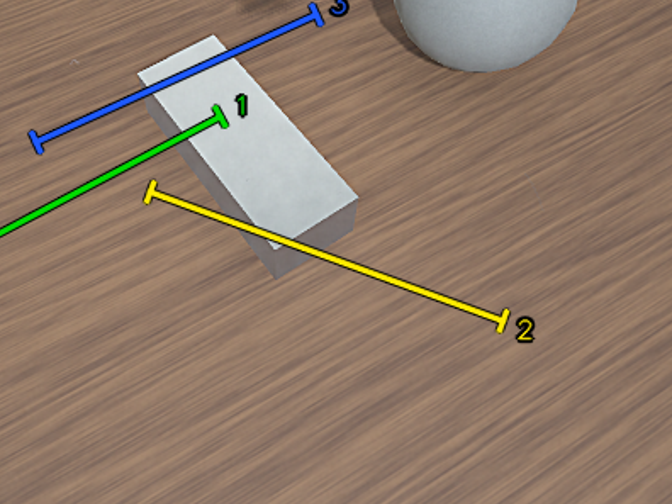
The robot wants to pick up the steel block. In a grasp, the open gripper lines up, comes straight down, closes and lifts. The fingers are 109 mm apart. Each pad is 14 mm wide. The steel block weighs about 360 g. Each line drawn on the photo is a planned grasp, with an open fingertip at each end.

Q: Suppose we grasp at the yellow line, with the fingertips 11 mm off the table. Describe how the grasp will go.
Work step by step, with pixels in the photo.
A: Open fingertips: [150, 192] and [503, 321]
Way in: clear.
The fingers overlap it by 9 mm from their tips.
They meet a corner or a slope.
That's too steep for friction to hold.
Answer: It slips out as the fingers close.
